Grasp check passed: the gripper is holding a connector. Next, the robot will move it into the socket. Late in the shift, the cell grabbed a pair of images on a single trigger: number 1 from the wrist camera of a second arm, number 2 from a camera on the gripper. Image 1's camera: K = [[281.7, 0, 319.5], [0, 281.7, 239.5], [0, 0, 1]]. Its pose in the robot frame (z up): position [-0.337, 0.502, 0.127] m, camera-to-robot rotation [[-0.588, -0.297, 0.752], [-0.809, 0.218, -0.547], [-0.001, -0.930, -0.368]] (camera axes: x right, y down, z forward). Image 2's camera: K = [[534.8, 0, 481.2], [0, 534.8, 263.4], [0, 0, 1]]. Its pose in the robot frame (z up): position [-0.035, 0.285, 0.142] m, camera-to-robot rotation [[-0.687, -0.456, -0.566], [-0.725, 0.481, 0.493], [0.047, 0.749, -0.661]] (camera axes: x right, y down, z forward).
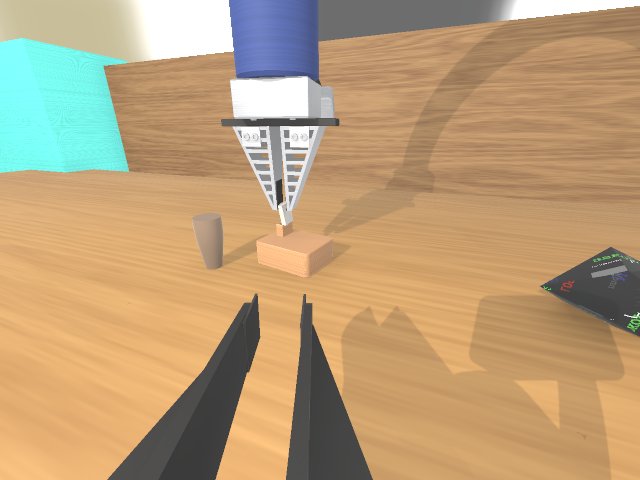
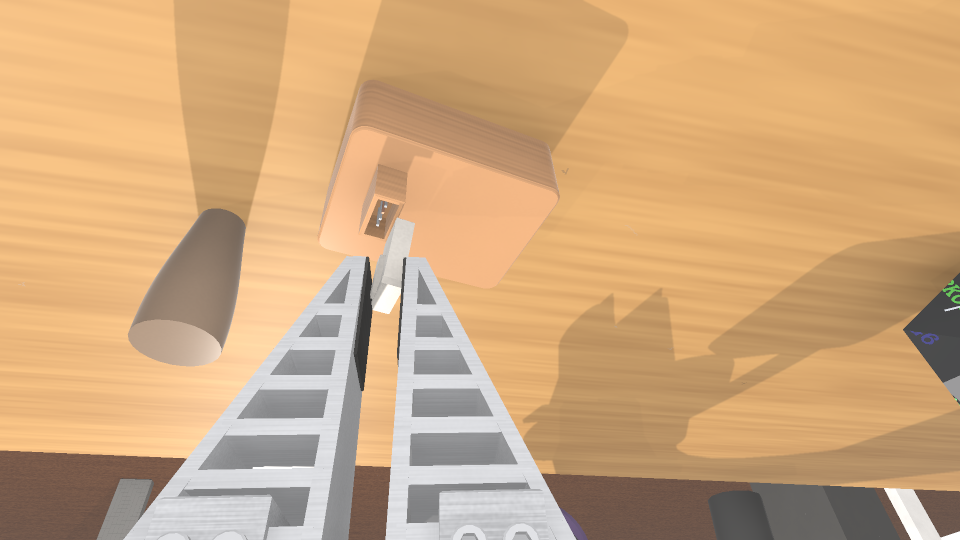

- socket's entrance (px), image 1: (284, 222)
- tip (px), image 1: (287, 222)
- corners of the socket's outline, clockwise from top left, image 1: (277, 223), (286, 220), (290, 221), (282, 224)
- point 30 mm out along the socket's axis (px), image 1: (282, 193)
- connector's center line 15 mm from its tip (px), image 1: (284, 209)
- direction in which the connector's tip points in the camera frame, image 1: [0.15, 0.88, 0.45]
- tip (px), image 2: (399, 233)
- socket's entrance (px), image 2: (381, 219)
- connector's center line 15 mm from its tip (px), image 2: (389, 278)
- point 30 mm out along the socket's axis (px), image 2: (371, 309)
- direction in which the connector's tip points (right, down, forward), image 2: [0.09, -0.82, 0.57]
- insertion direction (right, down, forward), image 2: [-0.05, -0.75, 0.66]
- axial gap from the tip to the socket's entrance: 1.3 mm
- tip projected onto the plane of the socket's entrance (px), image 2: (400, 229)
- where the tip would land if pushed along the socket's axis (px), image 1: (287, 224)
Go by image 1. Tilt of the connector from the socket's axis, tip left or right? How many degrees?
9 deg right
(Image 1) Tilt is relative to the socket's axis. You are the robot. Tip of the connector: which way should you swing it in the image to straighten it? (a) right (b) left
b
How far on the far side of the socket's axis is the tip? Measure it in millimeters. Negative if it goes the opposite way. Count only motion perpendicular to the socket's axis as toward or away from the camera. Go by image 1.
-5.0
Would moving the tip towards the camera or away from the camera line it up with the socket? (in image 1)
away
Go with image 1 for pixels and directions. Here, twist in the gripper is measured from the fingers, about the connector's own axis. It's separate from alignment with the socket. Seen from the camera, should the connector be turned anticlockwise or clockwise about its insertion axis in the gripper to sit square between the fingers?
Anticlockwise
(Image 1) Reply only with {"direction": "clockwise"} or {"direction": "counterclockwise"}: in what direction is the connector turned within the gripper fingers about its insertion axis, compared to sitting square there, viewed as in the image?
{"direction": "clockwise"}
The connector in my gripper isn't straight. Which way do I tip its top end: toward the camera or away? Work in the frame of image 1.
Away from the camera.
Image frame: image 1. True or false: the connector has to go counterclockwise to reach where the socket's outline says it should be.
False.
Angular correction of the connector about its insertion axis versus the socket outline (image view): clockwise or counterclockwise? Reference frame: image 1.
clockwise
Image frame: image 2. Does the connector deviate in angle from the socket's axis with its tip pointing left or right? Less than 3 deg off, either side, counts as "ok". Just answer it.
right
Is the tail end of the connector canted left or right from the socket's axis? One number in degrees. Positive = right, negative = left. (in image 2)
-6
